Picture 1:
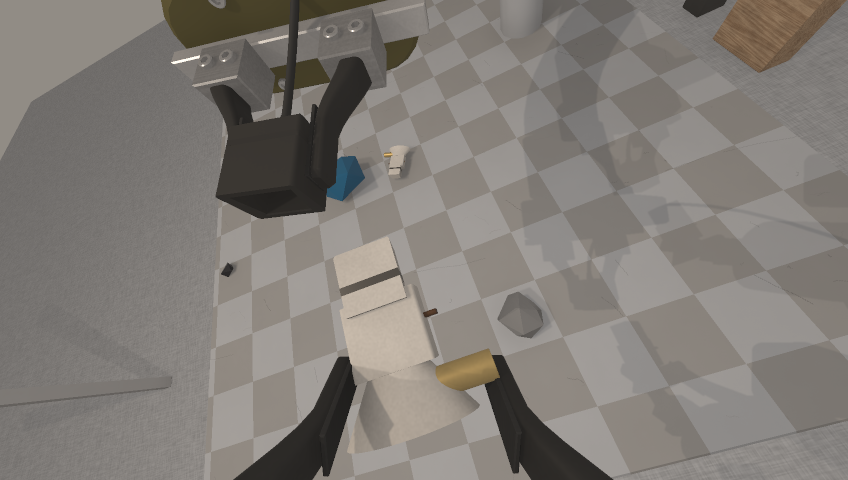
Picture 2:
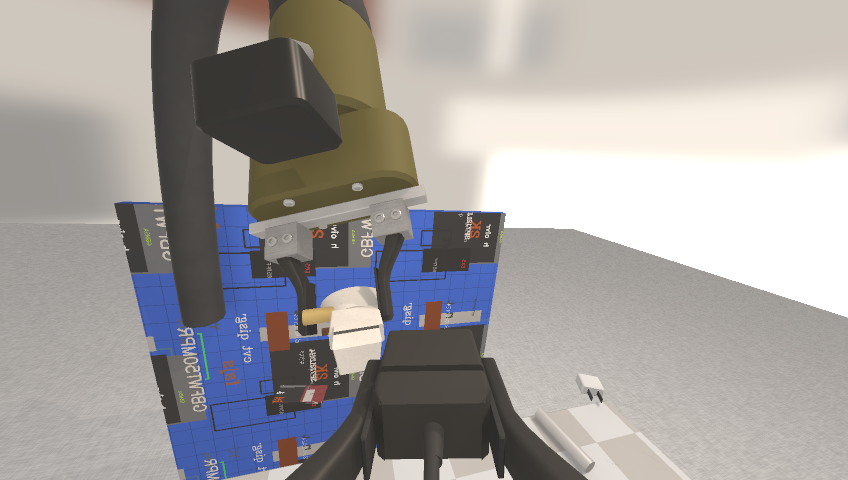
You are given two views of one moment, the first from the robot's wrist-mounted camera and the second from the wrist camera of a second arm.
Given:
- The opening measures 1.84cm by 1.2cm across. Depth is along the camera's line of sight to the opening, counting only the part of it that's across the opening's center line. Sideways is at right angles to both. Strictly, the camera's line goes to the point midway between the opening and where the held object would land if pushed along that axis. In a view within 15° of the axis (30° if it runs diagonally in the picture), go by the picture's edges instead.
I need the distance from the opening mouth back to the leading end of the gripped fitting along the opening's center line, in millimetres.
13.5

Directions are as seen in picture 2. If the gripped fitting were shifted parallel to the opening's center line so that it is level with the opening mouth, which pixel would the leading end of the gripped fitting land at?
[347, 387]

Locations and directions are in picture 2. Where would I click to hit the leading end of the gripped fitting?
[358, 358]

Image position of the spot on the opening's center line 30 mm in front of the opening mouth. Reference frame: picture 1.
[259, 313]

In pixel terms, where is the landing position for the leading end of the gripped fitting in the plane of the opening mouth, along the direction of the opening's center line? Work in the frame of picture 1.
[368, 208]

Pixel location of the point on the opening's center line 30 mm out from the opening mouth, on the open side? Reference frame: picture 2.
[429, 309]

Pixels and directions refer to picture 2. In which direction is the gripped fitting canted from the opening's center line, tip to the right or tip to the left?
Right

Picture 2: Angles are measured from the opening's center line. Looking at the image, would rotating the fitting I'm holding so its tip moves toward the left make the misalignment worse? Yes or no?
No

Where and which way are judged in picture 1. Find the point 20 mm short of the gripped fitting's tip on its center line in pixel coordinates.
[385, 319]

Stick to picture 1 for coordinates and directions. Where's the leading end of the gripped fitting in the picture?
[367, 251]

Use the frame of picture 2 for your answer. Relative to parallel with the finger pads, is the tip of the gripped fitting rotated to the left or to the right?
Right

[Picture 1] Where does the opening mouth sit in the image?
[274, 204]

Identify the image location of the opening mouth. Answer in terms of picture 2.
[430, 356]

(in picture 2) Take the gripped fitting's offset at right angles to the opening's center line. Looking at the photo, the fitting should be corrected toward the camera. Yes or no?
Yes

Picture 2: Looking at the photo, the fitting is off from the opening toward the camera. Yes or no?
No

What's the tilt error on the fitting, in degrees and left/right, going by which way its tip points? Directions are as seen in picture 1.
13° left

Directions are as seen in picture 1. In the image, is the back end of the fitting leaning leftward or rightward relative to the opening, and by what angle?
Rightward, 13°
